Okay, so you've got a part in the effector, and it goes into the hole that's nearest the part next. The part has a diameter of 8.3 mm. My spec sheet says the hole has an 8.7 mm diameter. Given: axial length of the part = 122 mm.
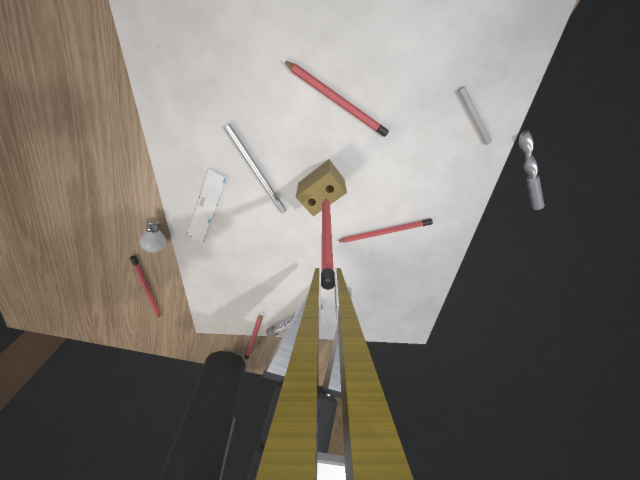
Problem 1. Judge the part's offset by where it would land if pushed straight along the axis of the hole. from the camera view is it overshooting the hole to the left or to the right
to the left
